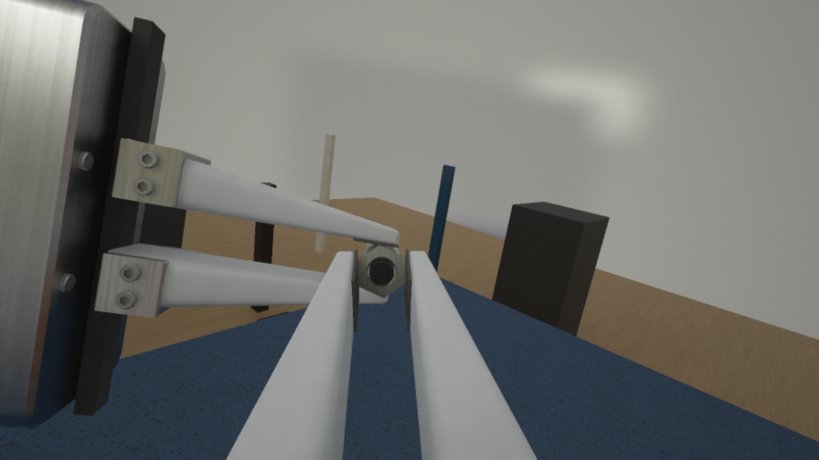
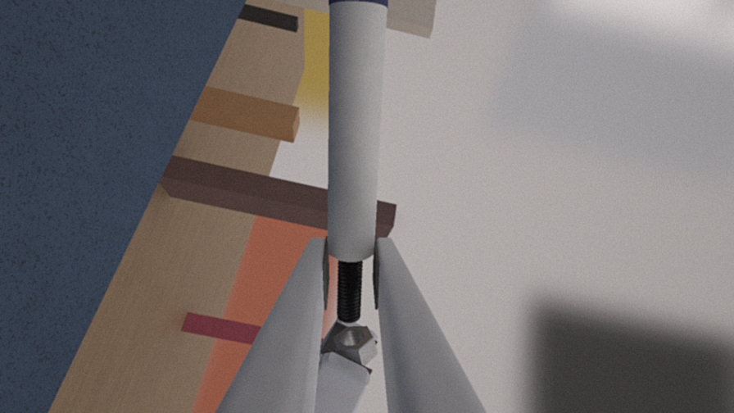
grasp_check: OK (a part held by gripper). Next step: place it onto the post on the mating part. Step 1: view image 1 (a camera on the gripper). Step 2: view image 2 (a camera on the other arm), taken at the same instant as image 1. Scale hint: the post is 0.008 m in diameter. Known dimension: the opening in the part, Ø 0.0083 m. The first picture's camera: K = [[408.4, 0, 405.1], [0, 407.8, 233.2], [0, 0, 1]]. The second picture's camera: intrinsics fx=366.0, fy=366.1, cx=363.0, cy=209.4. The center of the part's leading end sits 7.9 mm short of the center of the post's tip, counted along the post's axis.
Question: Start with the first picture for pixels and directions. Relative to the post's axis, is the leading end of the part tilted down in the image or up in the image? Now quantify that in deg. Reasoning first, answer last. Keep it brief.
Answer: Leading end at (381, 273)
10 mm back along its center line: (381, 270)
If it were straight, that would be at (381, 279)
The difference has a component of 8.9 px up in the image
At about 3.66 px/mm, that's 8.9 / 3.66 = 2.4 mm
Its rear end leans asin(2.4 / 10) = 14° that way, so its leading end points down in the image
=> 14° down
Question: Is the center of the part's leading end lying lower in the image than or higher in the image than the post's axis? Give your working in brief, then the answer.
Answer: Leading end at (381, 273), post at (381, 273)
Gap along the axis ≈ 7.9 mm
Pushed straight on, it lands at (381, 268)
Its miss has a component of 4.9 px up in the image
Scale that way ≈ 3.15 px/mm
Offset = 4.9 / 3.15 = 1.6 mm
=> Higher
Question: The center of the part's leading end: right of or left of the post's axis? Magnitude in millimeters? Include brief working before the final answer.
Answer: Leading end at (381, 273), post at (381, 273)
Gap along the axis ≈ 7.9 mm
Pushed straight on, it lands at (381, 268)
Its miss has a component of 0.1 px left
Scale that way ≈ 3.2 px/mm
Offset = 0.1 / 3.2 = 0.0 mm
=> 0.0 mm
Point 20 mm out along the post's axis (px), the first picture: (381, 287)
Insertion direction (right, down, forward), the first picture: [-0.06, -0.09, 0.99]
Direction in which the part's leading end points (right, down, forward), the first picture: [-0.05, 0.16, 0.99]
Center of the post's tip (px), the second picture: (348, 316)
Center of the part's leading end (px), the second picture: (352, 337)
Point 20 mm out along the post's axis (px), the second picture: (347, 366)
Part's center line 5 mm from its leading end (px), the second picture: (355, 349)
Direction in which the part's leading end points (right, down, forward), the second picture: [-0.20, -0.94, -0.27]
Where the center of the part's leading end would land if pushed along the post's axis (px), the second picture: (353, 317)
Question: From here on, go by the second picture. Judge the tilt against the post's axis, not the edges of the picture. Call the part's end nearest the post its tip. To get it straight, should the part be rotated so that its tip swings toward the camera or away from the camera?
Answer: Toward the camera
